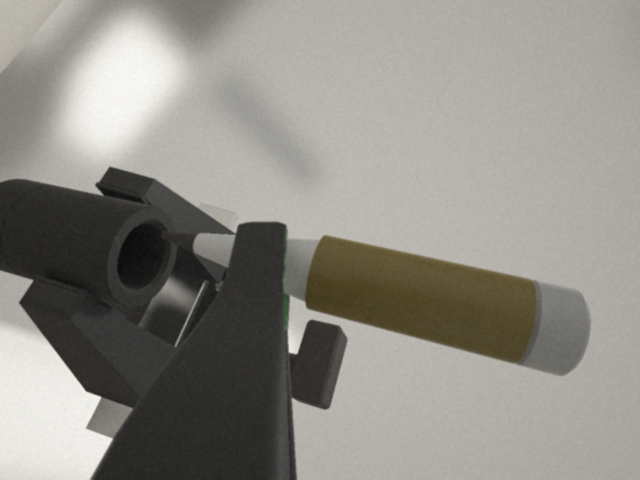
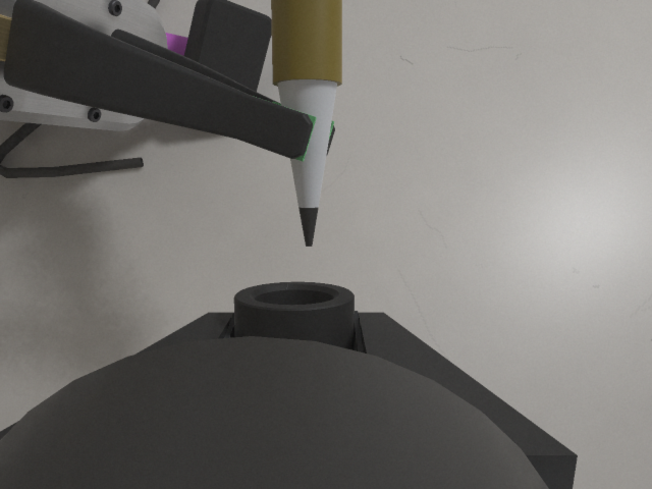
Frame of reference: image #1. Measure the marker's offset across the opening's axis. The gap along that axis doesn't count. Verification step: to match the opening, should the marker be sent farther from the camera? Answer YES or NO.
YES
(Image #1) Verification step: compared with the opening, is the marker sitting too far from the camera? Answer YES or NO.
NO
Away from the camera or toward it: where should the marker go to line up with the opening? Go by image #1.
Away from it
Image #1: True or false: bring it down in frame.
True
